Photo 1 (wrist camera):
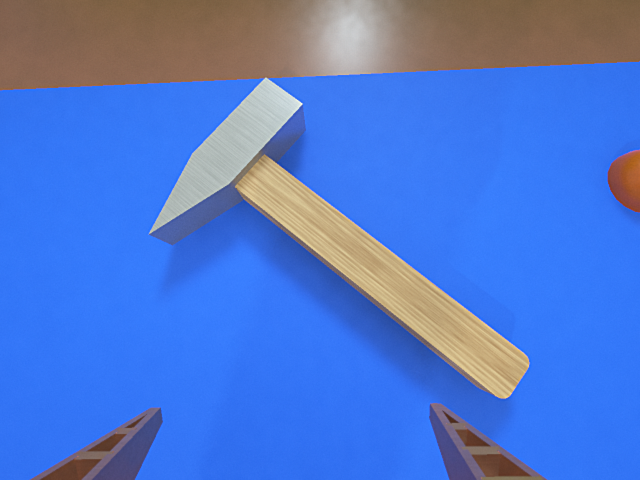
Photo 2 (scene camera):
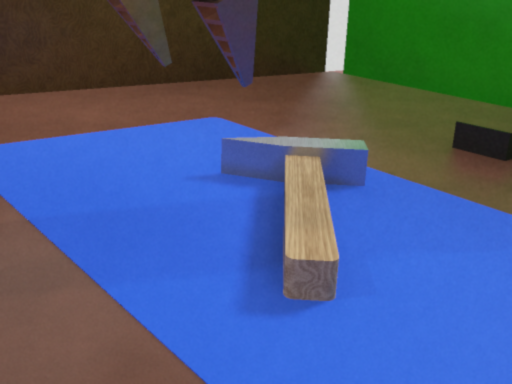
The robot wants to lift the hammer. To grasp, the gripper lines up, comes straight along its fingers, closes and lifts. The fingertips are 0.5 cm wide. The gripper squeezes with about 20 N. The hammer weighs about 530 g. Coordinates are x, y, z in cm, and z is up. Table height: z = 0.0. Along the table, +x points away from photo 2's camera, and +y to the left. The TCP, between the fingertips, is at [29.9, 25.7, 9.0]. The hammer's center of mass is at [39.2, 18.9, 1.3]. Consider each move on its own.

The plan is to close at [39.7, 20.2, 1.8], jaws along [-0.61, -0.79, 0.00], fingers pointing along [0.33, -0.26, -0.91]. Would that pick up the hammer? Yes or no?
No

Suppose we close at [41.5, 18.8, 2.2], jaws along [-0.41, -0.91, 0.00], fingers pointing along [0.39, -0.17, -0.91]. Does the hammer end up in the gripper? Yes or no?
No

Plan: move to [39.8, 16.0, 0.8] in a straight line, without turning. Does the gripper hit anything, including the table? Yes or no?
Yes

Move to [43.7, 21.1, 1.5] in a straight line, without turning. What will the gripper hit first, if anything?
The hammer
